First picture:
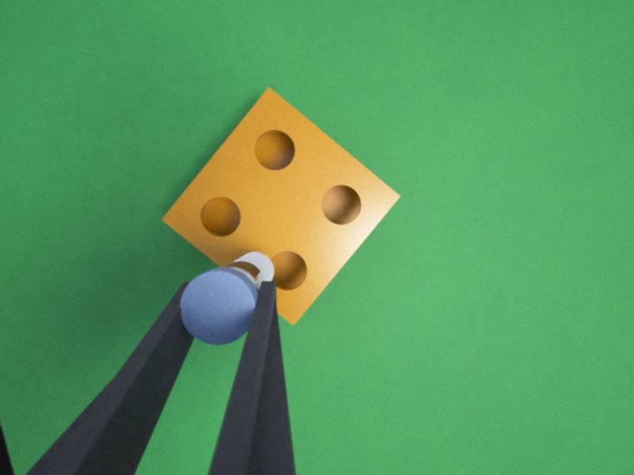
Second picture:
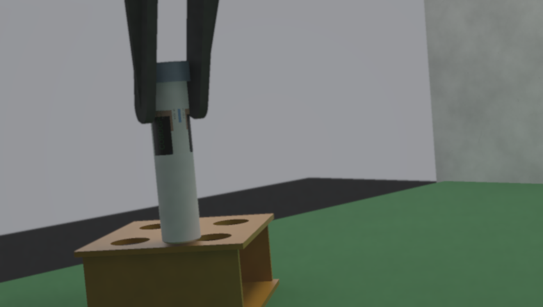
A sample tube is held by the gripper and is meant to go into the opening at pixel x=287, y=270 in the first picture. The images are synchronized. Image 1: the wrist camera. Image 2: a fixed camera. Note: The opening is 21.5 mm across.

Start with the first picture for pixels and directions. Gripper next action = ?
Shift the sample tube 17.1 mm to the right. Then slide it straight in.
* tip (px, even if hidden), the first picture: [255, 270]
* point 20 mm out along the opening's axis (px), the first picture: [284, 276]
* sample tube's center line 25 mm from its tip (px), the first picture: [248, 277]
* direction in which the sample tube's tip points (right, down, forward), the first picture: [-0.02, -0.05, 1.00]
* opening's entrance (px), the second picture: [211, 237]
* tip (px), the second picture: [181, 240]
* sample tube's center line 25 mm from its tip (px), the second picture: [177, 192]
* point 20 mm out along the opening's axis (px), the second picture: [208, 200]
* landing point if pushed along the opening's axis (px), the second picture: [181, 242]
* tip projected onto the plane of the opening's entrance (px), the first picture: [255, 270]
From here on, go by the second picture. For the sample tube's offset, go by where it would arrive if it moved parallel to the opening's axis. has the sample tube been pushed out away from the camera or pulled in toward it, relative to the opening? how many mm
pulled in toward the camera, 6.5 mm
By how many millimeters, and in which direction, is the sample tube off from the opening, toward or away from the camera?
6.5 mm toward the camera
